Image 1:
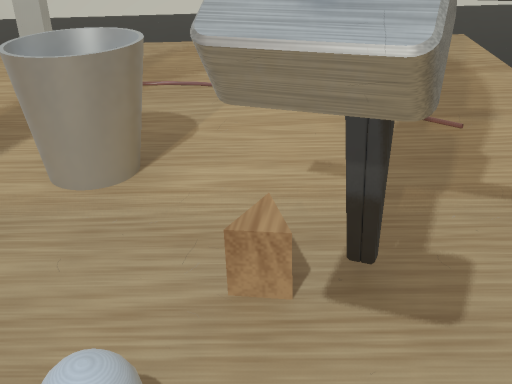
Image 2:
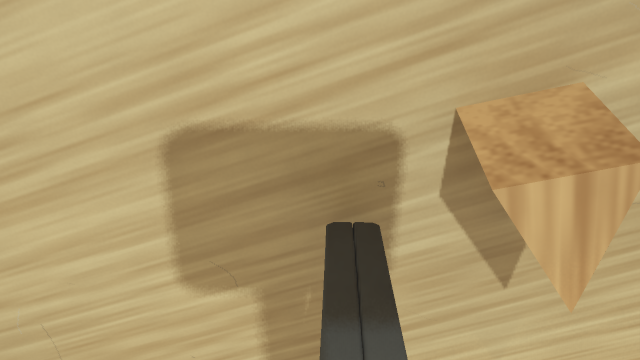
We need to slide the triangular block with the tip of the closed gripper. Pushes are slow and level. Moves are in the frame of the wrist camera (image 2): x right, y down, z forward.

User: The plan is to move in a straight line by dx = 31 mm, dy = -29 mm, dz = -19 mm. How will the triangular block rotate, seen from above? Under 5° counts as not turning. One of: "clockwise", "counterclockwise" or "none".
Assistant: clockwise

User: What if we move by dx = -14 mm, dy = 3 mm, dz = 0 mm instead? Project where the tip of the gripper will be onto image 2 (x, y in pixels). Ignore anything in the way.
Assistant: (299, 241)
